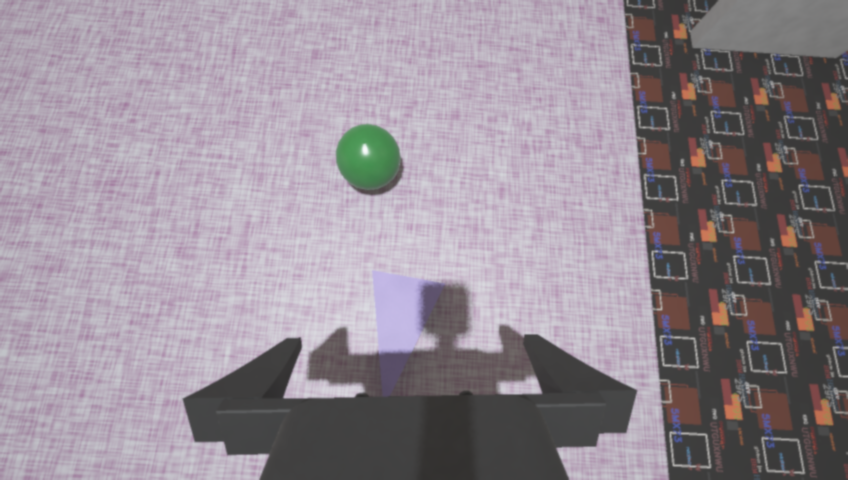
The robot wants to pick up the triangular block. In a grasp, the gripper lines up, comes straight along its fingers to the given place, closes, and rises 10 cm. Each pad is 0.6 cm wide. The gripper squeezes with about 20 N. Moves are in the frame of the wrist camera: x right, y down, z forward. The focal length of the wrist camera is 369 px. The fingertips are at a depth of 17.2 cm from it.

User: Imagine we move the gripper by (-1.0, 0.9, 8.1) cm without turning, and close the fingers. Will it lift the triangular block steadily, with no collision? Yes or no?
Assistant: No

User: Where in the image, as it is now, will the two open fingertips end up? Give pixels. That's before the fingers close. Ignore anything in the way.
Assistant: (326, 323) and (477, 321)

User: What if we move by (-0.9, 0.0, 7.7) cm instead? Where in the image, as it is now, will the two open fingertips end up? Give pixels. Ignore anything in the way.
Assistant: (326, 310) and (479, 308)

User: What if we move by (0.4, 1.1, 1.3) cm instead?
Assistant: (318, 358) and (524, 354)

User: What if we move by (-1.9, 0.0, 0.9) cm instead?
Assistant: (268, 336) and (479, 333)

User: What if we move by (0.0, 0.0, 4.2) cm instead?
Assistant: (325, 321) and (503, 319)

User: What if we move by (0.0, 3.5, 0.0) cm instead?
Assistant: (301, 417) and (523, 413)

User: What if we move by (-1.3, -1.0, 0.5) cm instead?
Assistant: (277, 318) and (493, 315)

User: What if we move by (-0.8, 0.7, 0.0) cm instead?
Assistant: (284, 356) and (506, 353)

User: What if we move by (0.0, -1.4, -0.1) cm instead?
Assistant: (301, 312) and (524, 310)
